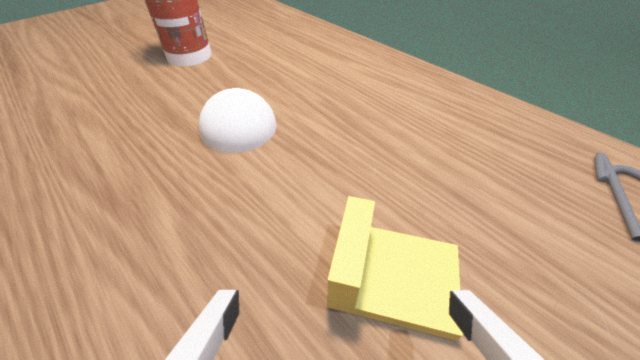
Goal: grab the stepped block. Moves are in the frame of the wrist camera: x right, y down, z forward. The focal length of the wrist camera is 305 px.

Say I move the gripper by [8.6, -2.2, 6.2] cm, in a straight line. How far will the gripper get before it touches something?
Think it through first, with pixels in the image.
Path of the gripper's tip: [343, 302] to [472, 227]
Height above the table: 5.3 cm to 2.3 cm
After 4.9 cm, a finger hits the stepped block at [329, 272].
Answer: About 4.9 cm

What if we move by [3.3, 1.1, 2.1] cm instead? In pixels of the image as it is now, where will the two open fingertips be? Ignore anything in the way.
[317, 307] and [497, 308]

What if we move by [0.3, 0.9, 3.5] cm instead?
[262, 292] and [427, 292]
